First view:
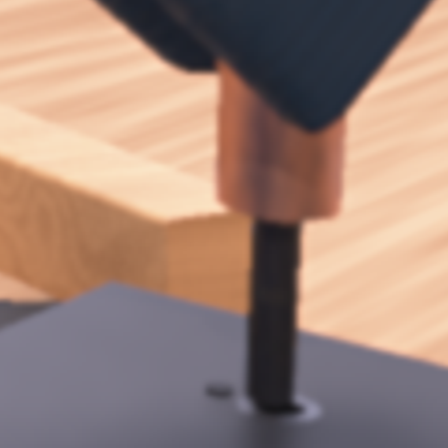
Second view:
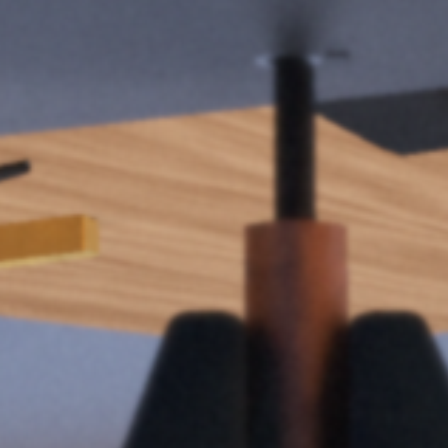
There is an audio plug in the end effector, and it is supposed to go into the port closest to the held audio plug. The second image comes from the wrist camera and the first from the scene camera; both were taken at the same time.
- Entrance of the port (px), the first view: [279, 408]
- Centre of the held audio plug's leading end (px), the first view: [268, 404]
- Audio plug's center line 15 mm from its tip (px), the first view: [279, 188]
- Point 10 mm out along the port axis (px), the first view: [286, 266]
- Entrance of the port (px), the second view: [288, 60]
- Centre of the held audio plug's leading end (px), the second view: [294, 60]
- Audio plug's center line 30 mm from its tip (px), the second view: [297, 427]
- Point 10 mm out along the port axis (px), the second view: [289, 177]
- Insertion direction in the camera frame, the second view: [0.00, -0.96, 0.28]
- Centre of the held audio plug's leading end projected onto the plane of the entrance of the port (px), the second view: [294, 58]
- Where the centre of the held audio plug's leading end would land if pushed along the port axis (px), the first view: [268, 406]

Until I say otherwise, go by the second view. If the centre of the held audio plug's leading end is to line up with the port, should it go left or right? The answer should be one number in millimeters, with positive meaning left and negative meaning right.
0.5

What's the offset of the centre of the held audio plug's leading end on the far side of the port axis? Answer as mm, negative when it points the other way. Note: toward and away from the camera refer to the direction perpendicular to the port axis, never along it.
-0.5

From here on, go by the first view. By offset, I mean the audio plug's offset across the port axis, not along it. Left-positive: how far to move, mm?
-0.7 mm

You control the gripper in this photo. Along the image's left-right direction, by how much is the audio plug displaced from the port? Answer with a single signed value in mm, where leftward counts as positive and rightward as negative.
+0.7 mm

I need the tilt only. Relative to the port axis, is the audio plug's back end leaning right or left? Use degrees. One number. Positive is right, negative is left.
0
